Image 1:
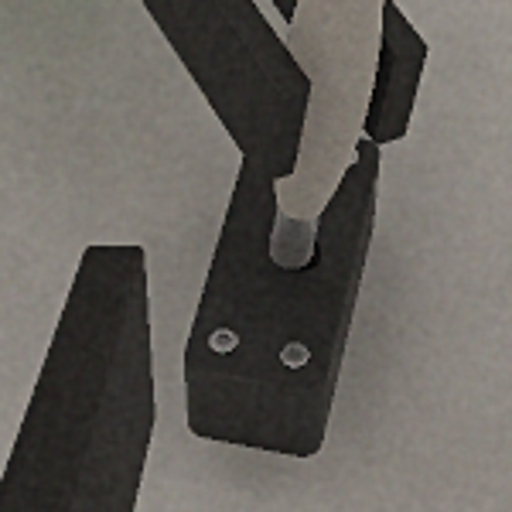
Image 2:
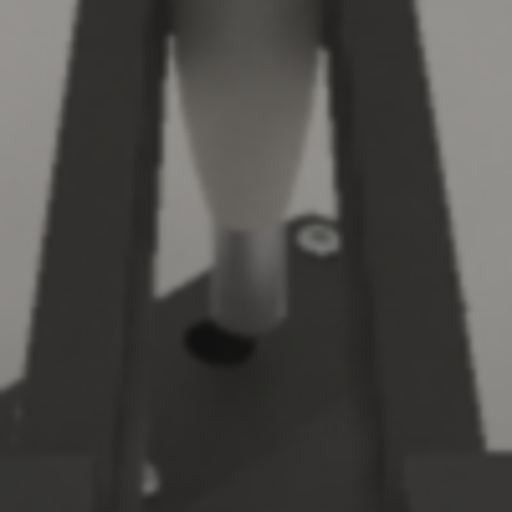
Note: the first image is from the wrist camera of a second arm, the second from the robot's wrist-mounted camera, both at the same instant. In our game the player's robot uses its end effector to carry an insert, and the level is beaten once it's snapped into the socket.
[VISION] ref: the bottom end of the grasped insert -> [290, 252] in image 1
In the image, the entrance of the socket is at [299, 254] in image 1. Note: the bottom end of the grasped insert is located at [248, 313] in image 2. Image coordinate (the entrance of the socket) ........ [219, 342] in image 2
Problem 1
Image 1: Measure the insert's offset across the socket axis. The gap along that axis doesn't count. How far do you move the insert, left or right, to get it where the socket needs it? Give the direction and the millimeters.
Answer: 1.5 mm right
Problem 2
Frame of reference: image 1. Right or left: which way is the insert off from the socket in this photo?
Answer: It's off to the left.
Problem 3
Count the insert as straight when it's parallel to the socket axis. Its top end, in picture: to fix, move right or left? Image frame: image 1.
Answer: left
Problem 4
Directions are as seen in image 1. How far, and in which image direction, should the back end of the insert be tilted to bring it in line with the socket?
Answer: 6.3° to the left
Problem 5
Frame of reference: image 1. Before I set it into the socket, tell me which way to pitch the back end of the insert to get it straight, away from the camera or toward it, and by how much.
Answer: Toward the camera by 4.1°
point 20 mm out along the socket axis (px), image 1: [302, 178]
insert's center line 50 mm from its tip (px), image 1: [337, 26]
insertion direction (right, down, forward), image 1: [-0.05, 0.63, 0.77]
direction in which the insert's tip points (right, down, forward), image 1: [-0.16, 0.68, 0.72]
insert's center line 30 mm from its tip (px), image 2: [246, 42]
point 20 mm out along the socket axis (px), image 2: [246, 171]
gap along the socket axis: 3.2 mm
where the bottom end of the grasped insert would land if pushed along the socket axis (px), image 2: [244, 338]
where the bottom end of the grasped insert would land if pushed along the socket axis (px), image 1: [289, 263]
